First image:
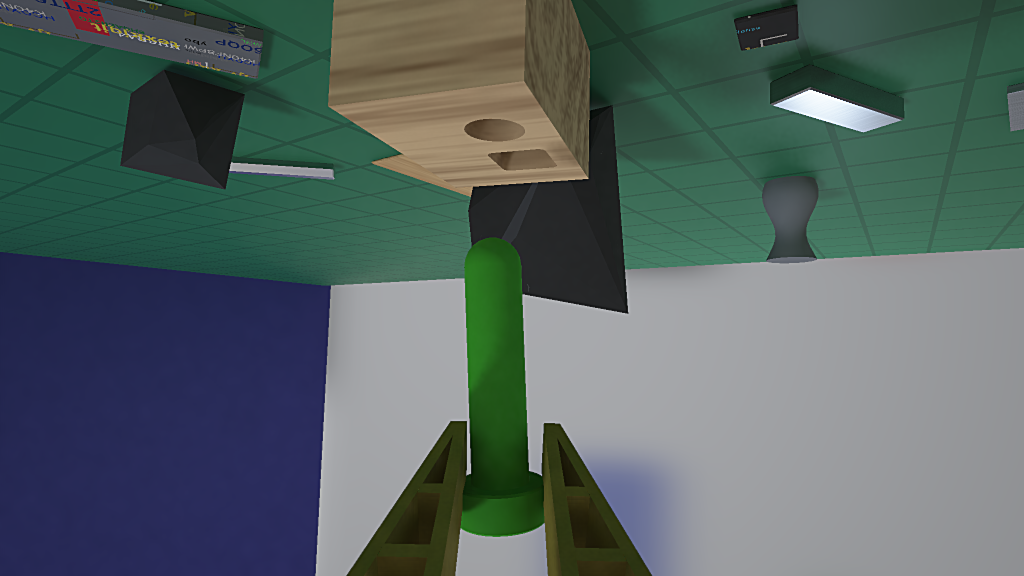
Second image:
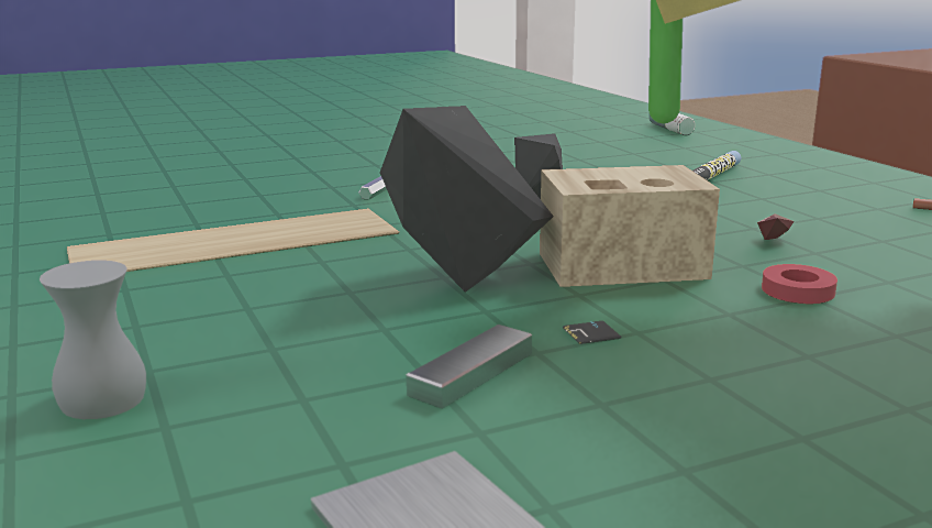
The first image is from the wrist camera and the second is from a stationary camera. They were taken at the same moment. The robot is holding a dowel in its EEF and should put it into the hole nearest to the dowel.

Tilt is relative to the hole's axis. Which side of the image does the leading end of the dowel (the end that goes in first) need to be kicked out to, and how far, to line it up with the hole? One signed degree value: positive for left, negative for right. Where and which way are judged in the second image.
2°

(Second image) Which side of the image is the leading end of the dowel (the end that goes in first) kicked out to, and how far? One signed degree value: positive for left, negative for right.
-2°

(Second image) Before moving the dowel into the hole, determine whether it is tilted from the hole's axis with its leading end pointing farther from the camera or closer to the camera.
farther

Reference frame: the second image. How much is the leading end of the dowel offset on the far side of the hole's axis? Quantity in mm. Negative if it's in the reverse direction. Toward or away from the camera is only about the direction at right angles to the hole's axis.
0.0

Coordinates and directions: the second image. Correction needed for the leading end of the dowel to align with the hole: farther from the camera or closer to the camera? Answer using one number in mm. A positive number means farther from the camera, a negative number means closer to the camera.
0.0
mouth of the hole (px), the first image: (494, 130)
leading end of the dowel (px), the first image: (491, 238)
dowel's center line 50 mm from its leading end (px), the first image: (499, 450)
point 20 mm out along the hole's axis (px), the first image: (492, 211)
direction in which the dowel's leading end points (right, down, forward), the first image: [-0.04, -1.00, 0.05]
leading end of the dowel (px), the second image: (663, 122)
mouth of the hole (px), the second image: (657, 182)
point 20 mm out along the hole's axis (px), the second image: (660, 138)
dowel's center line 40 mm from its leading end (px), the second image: (666, 29)
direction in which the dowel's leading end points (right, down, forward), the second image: [0.06, 0.92, 0.38]
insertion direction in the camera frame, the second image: [0.00, 0.94, 0.33]
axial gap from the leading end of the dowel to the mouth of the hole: 26.9 mm
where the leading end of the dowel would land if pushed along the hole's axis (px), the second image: (659, 182)
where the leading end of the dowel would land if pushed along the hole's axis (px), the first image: (494, 128)

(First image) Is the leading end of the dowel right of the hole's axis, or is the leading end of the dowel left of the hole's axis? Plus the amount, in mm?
0.0 mm

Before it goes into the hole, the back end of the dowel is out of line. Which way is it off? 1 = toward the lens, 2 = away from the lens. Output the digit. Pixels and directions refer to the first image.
2

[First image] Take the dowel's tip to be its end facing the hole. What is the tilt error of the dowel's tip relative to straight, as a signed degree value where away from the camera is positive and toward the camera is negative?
-2°
